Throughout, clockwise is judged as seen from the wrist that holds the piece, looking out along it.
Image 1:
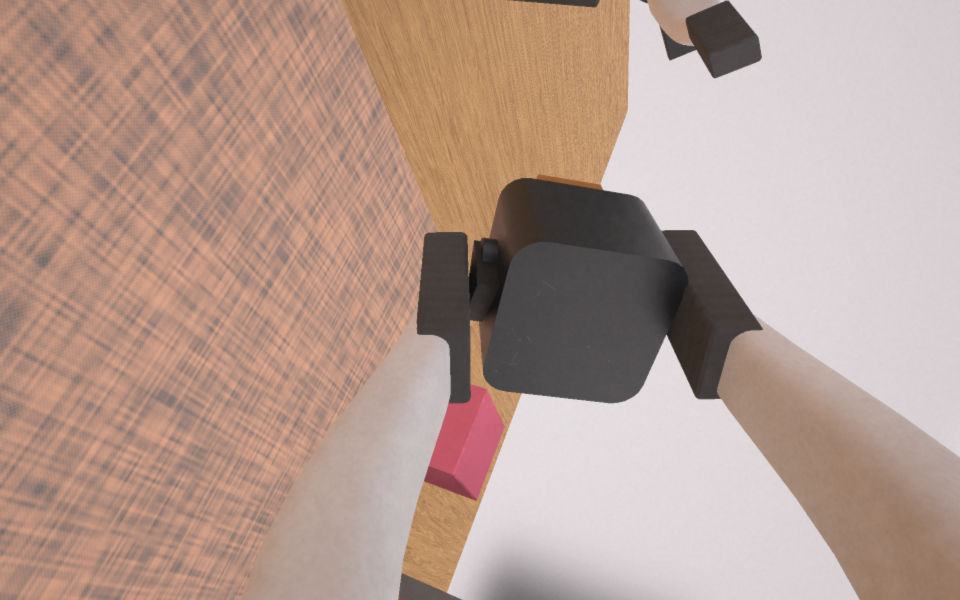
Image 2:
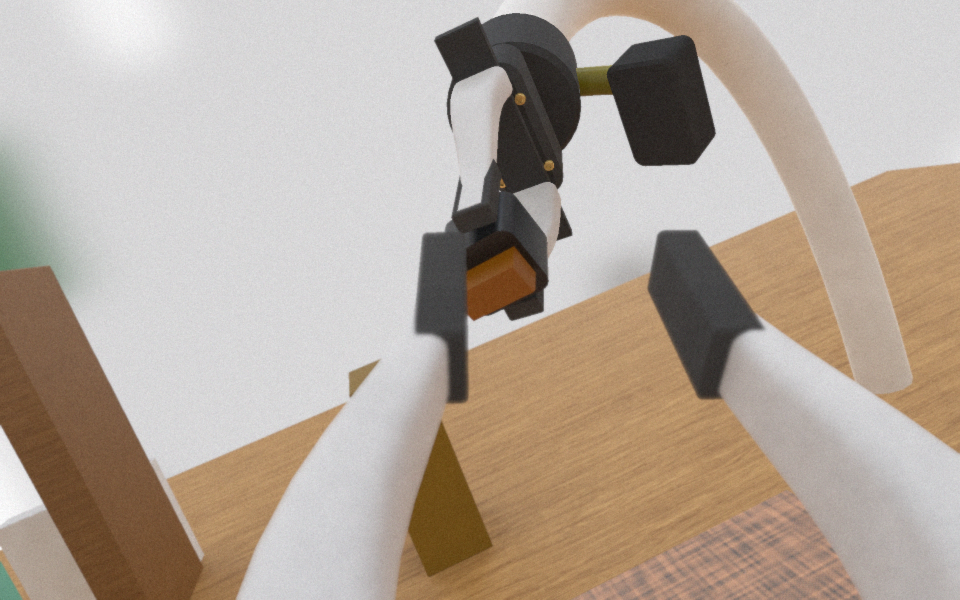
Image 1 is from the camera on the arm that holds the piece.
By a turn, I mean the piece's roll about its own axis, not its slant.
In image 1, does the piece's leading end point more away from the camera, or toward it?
Away
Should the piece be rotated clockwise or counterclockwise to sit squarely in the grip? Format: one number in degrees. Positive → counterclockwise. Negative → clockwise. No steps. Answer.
+11
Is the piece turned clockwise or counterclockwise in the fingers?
Clockwise
